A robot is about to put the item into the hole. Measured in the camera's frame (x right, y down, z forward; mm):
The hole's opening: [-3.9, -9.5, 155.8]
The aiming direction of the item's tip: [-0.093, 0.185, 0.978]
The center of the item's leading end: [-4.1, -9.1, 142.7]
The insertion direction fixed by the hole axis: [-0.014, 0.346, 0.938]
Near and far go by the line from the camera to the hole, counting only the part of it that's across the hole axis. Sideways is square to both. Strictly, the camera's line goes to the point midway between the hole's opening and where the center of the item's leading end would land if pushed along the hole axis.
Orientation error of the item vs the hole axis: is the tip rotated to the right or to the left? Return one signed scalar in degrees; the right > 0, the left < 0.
-4
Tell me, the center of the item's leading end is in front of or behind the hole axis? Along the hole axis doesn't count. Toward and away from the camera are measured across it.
In front
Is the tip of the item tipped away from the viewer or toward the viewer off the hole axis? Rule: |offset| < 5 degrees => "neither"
Away
